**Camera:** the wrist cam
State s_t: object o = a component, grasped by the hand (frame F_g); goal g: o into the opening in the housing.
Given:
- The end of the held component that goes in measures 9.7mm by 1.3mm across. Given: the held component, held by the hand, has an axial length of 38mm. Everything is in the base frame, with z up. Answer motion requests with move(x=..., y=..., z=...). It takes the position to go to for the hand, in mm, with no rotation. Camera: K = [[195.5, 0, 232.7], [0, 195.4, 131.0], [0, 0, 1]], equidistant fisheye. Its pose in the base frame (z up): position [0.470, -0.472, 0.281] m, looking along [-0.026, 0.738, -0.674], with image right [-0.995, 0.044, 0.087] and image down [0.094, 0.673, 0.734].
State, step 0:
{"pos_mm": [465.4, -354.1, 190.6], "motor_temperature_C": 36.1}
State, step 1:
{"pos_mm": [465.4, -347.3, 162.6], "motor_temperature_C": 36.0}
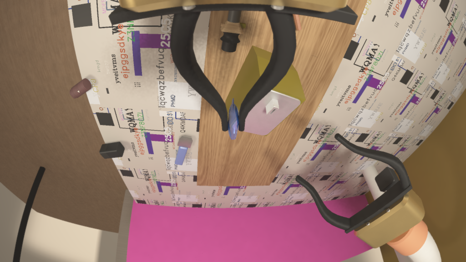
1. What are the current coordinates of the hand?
[465.4, -347.3, 162.6]
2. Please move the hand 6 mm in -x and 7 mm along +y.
move(x=459.4, y=-340.3, z=162.6)
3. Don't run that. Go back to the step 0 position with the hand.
move(x=465.4, y=-354.1, z=190.6)
